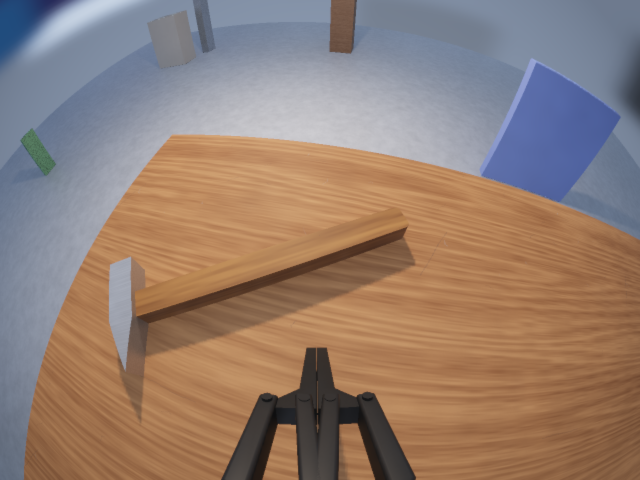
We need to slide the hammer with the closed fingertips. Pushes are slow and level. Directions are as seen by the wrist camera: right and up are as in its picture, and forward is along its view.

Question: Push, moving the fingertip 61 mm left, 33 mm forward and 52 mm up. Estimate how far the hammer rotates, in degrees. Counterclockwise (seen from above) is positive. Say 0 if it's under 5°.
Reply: 21

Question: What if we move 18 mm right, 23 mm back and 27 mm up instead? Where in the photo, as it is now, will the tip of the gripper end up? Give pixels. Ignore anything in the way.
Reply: [354, 322]

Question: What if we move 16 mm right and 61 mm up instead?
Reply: [345, 248]

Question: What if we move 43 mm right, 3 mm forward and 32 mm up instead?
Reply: [391, 299]
